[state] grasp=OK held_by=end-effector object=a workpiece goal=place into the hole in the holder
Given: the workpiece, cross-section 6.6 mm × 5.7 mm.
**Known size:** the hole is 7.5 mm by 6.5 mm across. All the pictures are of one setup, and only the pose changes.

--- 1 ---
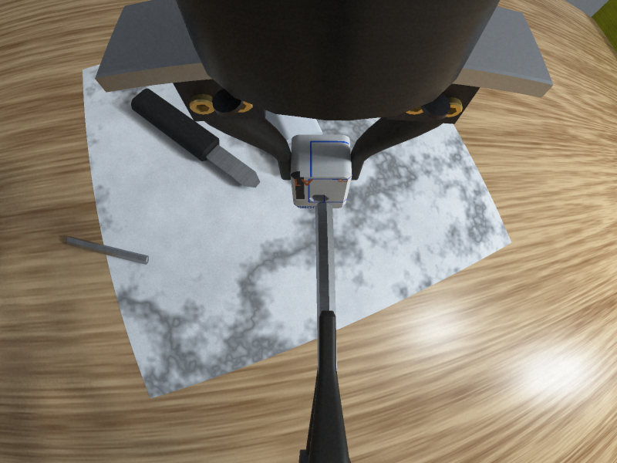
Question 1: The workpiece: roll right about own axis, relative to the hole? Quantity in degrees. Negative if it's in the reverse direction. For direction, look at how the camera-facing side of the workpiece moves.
-14
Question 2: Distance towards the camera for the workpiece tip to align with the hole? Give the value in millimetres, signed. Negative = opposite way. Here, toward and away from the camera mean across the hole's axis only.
1.2
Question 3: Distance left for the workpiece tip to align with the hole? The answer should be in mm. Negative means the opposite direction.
1.7

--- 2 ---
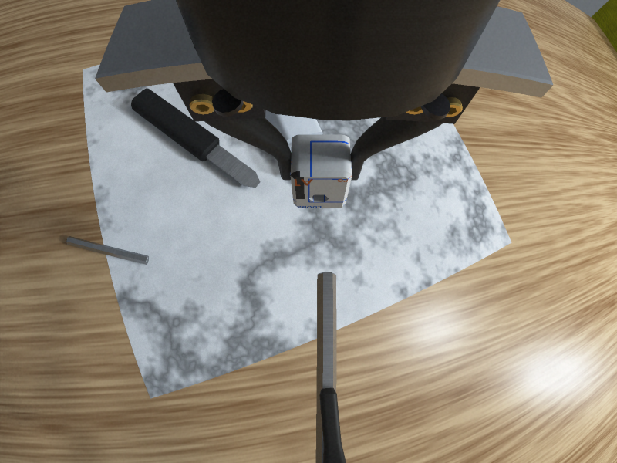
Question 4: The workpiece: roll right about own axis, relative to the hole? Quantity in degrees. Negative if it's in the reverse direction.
6
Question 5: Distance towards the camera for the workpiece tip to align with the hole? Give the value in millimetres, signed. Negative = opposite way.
-0.4
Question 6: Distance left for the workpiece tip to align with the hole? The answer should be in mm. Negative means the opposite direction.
2.4

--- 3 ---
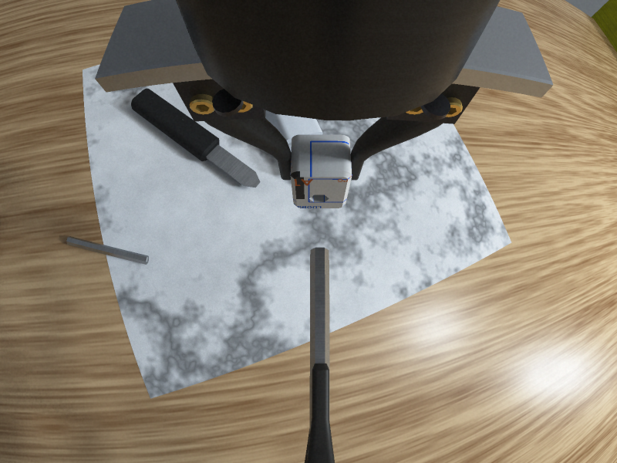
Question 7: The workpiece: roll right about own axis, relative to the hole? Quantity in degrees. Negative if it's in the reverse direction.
0
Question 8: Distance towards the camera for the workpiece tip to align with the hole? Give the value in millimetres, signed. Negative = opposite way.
0.0
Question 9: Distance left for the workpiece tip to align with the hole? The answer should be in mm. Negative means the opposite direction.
0.0

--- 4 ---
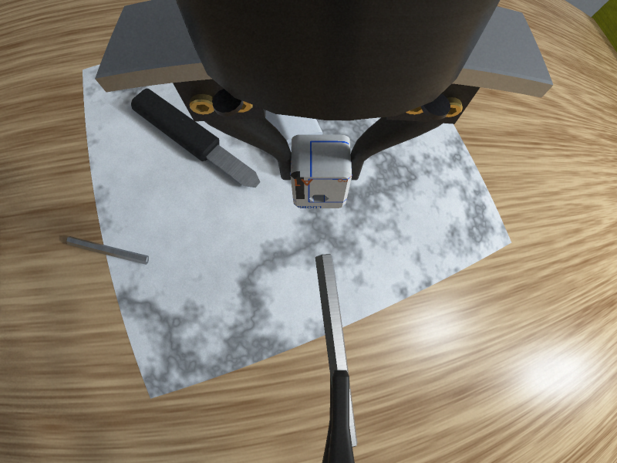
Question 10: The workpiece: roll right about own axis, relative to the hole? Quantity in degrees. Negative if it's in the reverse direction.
18
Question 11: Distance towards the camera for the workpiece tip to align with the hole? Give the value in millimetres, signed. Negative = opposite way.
0.0
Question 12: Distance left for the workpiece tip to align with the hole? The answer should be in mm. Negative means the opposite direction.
1.5

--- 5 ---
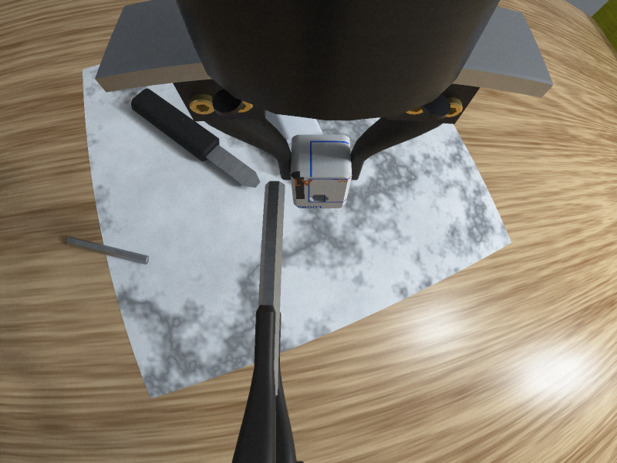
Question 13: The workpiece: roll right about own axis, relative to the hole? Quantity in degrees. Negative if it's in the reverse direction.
-2
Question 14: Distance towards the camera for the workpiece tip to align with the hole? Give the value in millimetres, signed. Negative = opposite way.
-16.1
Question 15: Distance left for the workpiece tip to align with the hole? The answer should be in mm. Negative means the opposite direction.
-15.4
